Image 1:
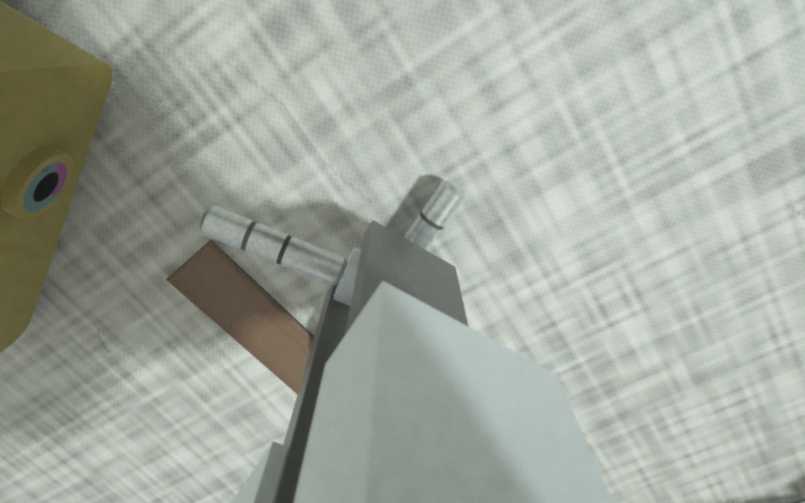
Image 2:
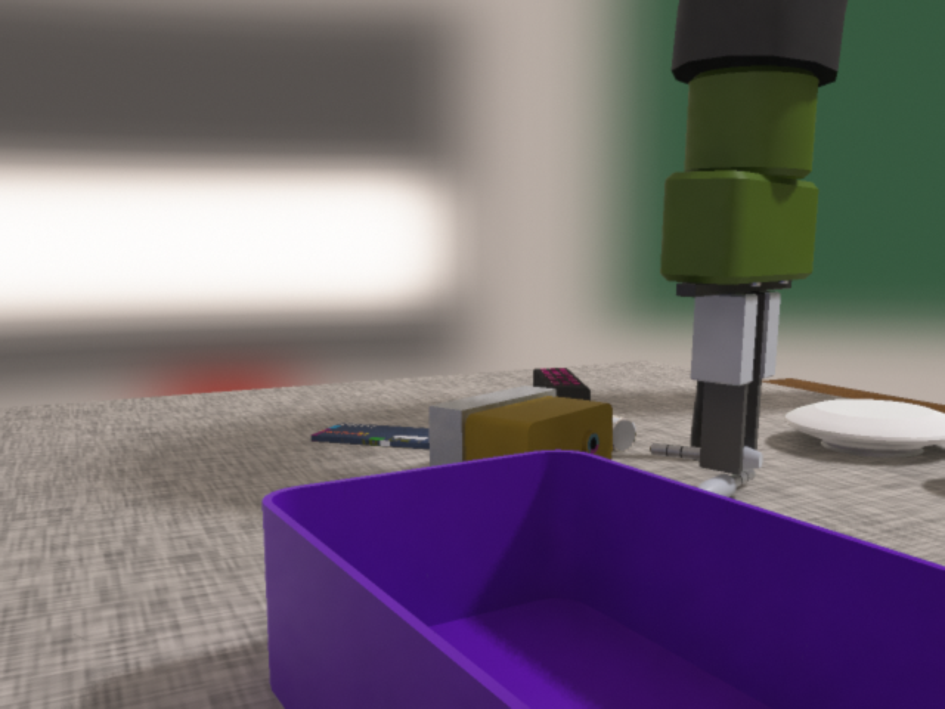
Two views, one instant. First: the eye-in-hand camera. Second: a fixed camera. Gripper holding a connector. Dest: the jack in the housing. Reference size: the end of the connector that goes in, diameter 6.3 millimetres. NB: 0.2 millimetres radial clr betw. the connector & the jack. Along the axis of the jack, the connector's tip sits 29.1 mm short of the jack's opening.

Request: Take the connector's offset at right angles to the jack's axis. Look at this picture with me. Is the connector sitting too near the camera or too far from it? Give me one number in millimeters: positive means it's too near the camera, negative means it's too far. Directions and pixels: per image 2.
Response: -10 mm
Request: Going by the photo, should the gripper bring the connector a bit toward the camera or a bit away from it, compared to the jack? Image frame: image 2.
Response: A bit toward the camera, 10 mm.
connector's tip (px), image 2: (651, 448)
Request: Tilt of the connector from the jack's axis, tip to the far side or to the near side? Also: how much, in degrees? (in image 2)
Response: near side, 8°
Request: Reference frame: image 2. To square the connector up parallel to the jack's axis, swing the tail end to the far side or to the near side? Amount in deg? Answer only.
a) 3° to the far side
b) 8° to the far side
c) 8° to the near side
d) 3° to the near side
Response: c
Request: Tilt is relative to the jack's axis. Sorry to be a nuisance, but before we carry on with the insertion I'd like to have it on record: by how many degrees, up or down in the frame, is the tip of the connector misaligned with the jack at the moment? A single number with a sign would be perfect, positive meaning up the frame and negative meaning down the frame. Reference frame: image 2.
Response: -3°
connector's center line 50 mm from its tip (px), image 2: (747, 458)
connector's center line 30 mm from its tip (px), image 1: (343, 273)
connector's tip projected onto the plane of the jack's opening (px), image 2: (603, 441)
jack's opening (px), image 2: (593, 443)
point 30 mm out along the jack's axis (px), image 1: (188, 261)
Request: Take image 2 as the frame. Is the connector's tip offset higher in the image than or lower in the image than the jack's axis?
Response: higher
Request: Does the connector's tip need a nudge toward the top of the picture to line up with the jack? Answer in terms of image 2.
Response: no
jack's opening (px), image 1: (46, 186)
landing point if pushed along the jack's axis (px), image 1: (62, 141)
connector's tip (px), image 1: (204, 218)
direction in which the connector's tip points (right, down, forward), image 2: [-0.85, -0.05, 0.52]
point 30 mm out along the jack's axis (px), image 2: (642, 451)
